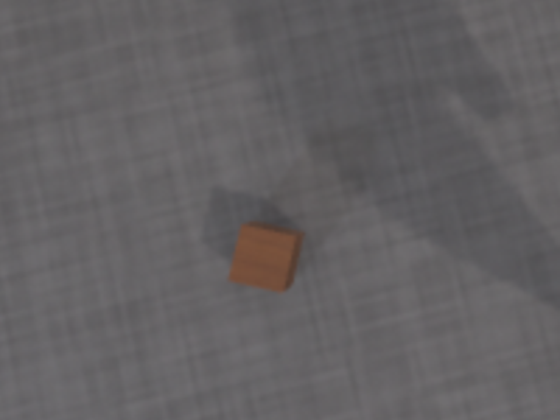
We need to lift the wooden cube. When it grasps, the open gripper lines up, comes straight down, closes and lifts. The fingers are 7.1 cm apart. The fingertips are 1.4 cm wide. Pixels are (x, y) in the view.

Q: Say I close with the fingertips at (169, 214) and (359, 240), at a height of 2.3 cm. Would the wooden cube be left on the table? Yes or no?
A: Yes
